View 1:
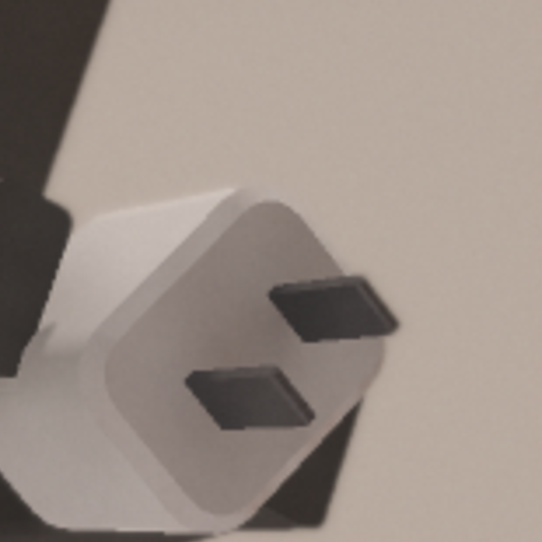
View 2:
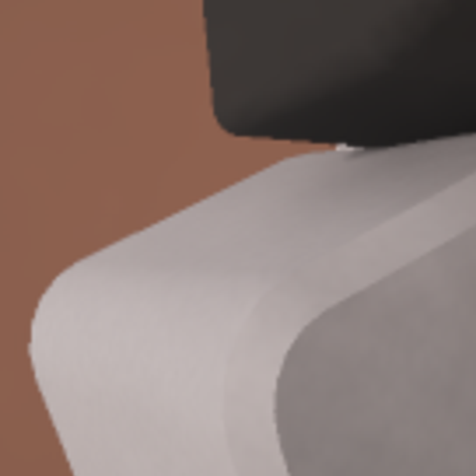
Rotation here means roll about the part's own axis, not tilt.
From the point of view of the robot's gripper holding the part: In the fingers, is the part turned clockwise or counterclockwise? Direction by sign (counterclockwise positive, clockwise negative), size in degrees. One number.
25
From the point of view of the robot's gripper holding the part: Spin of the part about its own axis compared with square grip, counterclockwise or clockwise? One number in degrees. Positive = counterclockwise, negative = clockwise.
25
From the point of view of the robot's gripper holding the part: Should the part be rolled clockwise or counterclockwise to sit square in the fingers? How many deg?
Clockwise, 25 degrees
